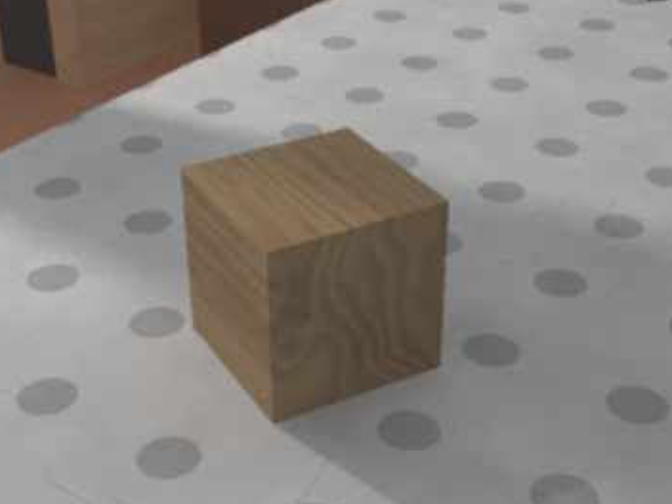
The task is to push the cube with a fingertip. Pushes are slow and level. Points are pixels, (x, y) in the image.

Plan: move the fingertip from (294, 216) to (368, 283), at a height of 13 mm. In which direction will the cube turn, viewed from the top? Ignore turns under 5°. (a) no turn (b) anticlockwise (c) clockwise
c
